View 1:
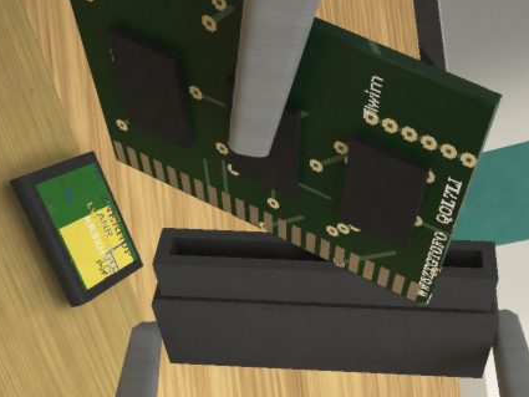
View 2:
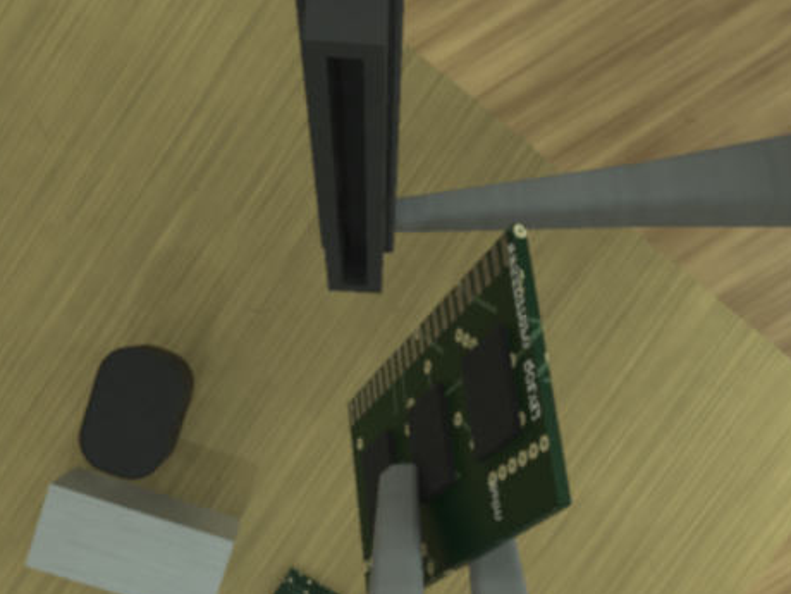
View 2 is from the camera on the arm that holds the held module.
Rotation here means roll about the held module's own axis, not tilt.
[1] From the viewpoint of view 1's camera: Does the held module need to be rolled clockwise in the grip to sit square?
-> no
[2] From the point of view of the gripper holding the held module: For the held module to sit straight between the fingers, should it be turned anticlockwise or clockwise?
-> anticlockwise
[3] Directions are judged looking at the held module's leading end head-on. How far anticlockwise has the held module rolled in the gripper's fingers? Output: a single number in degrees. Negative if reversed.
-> 29
